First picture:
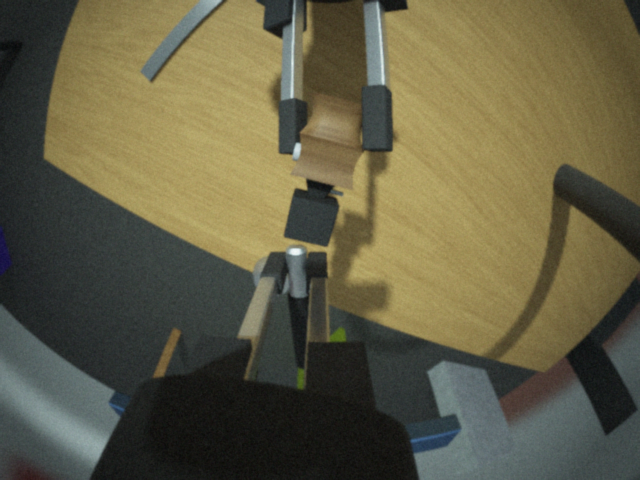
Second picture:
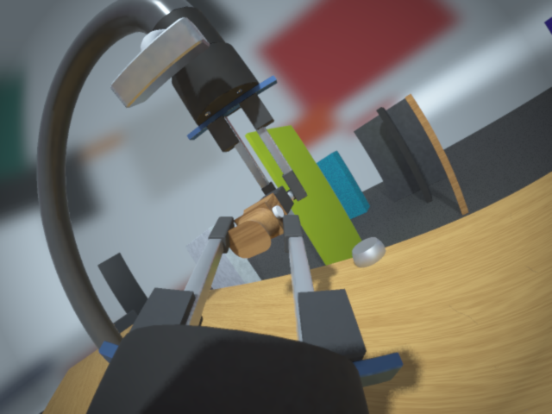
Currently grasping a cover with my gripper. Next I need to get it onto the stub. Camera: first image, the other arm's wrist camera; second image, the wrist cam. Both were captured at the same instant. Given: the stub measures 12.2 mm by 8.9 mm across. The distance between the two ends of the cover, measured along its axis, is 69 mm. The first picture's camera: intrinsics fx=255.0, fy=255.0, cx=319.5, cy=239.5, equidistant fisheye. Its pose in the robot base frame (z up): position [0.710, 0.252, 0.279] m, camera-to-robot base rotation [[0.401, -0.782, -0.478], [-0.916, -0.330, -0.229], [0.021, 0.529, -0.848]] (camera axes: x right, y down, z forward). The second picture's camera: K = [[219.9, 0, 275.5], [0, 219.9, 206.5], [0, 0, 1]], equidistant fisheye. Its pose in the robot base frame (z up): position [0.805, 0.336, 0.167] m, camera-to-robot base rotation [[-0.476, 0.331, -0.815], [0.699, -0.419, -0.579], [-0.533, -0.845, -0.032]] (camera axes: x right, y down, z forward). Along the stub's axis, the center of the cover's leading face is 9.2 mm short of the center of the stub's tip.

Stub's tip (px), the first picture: (296, 246)
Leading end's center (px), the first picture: (306, 235)
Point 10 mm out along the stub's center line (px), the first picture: (295, 230)
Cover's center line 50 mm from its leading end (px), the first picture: (331, 139)
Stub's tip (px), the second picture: (287, 199)
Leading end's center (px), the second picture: (278, 200)
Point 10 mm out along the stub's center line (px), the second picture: (285, 200)
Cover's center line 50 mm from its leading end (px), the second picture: (257, 226)
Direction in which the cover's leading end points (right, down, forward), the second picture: [0.28, -0.38, 0.88]
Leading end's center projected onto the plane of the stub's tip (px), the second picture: (279, 199)
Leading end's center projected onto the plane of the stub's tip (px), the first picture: (306, 249)

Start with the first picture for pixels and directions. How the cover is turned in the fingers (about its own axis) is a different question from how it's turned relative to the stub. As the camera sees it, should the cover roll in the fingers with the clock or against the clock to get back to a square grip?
with the clock

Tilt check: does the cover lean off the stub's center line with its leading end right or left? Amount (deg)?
Left, 15 degrees

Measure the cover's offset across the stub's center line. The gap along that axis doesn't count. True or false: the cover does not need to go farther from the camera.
False

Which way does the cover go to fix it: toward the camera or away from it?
Away from the camera, 3.8 mm.

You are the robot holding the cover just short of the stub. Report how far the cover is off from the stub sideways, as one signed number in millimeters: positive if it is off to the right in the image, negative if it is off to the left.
+5.7 mm

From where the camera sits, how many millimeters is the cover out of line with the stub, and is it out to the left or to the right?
5.7 mm, to the right

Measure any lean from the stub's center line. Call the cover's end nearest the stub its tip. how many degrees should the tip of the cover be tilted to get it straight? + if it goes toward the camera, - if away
-7°

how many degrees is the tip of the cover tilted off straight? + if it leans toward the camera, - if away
+7°

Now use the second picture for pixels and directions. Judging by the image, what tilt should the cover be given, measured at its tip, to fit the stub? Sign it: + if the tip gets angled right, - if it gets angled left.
-8°

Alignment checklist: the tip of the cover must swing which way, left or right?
left
